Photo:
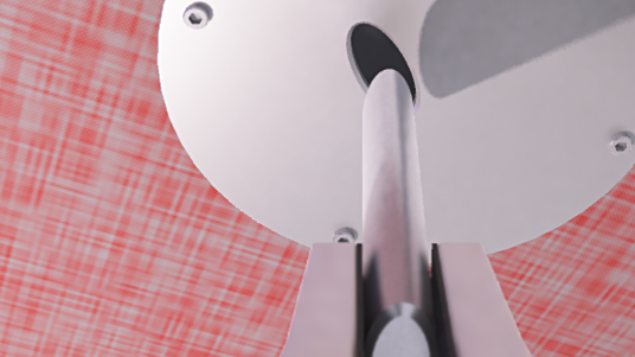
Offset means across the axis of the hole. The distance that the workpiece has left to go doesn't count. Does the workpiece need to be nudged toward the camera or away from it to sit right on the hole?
Toward it

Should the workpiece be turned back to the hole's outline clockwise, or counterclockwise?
counterclockwise

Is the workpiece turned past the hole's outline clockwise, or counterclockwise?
clockwise

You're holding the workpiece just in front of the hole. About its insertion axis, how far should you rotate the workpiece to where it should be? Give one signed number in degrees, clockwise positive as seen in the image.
-25.2°
